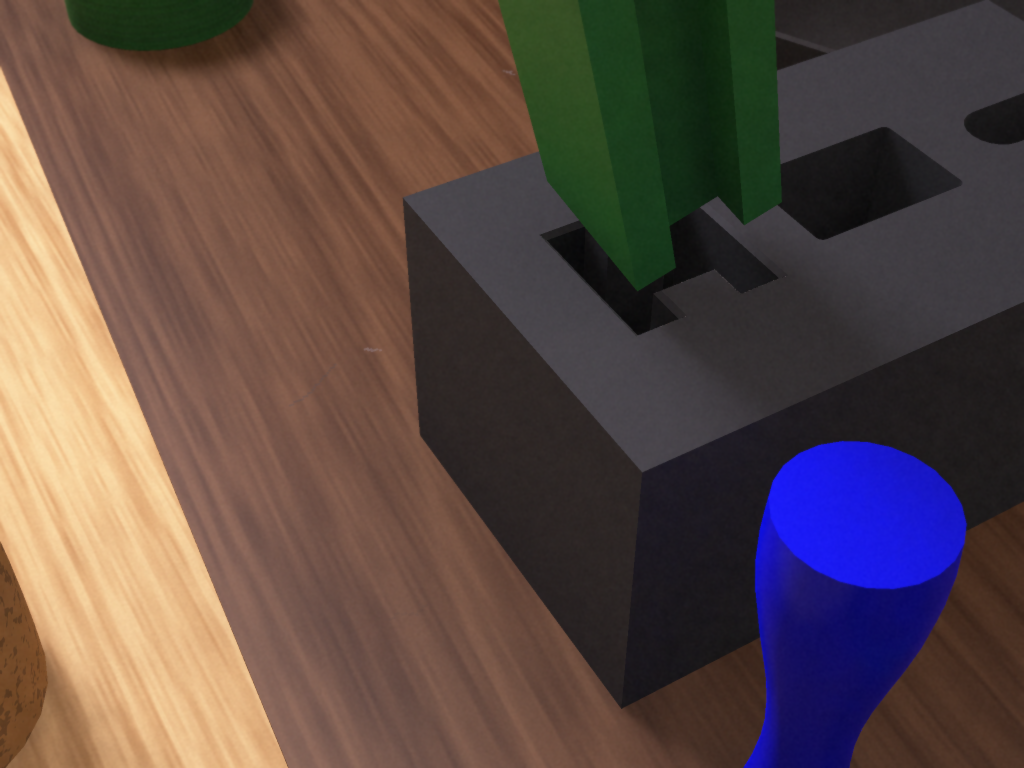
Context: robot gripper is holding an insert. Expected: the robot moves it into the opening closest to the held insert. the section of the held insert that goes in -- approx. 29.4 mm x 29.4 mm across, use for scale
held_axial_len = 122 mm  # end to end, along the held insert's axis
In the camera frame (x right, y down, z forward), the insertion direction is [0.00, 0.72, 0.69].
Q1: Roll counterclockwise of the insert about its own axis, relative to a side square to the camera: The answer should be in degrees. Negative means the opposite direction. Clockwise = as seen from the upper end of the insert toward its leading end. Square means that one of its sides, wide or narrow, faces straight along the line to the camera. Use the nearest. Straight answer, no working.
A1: 26
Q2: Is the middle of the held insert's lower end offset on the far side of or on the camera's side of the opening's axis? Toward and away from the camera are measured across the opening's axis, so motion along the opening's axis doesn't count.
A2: far side
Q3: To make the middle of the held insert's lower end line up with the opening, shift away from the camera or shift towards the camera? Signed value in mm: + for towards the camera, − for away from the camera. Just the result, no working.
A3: 1.5
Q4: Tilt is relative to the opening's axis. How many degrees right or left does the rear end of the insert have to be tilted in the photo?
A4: 8° right.
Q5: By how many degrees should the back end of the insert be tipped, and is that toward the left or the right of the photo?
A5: 8°, toward the right.
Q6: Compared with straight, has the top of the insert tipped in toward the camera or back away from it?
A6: It has tipped 18 degrees in toward the camera.
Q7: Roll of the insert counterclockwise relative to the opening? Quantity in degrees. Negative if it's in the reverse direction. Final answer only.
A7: -1
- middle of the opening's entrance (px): [661, 254]
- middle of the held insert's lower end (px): [661, 191]
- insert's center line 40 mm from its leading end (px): [636, 30]
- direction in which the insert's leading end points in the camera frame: [0.19, 0.48, 0.86]
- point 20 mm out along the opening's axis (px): [669, 162]
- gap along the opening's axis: 12.8 mm
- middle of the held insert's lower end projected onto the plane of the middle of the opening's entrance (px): [656, 249]
